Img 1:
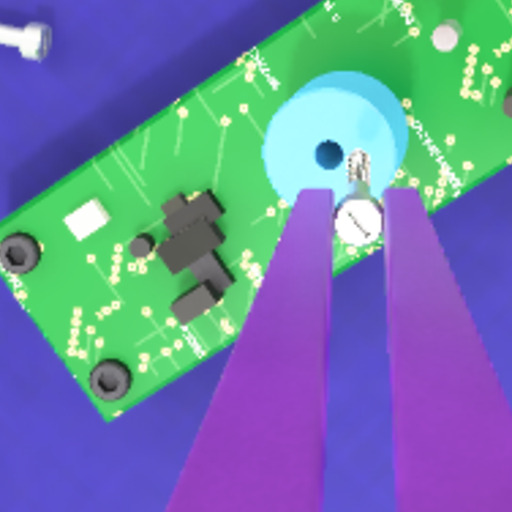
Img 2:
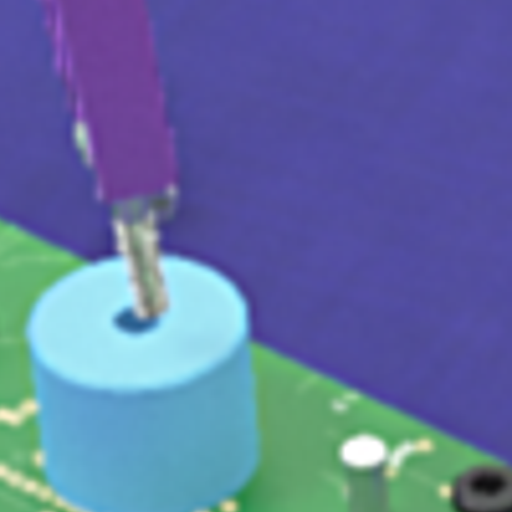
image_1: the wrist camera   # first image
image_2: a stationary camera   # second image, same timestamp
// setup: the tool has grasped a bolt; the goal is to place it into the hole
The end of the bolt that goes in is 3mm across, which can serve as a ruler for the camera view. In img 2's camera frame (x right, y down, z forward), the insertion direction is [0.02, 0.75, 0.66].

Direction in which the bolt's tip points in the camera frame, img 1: [-0.07, -0.28, 0.96]
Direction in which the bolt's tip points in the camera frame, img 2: [0.08, 0.61, 0.79]
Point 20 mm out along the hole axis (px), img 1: (299, 193)
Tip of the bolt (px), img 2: (153, 306)
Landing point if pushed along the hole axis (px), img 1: (363, 151)
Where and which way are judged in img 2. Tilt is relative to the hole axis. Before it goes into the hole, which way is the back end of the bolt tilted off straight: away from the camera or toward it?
The back end is tilted 10° toward the camera.
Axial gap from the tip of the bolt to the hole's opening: 4.7 mm
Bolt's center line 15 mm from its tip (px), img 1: (358, 202)
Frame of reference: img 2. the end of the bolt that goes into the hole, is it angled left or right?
right
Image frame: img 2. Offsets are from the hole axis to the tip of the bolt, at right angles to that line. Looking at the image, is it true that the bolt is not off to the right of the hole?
No
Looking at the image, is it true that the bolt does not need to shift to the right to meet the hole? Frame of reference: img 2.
Yes
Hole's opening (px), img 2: (137, 319)
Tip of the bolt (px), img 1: (358, 159)
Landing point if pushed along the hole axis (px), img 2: (158, 351)
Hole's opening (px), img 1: (328, 155)
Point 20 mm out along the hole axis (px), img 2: (116, 123)
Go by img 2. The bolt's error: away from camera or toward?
Toward the camera.
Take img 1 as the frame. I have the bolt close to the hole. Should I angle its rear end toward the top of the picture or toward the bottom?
Top
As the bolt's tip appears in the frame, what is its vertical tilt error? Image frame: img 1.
Tip tilted up
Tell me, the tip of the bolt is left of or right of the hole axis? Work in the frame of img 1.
Right
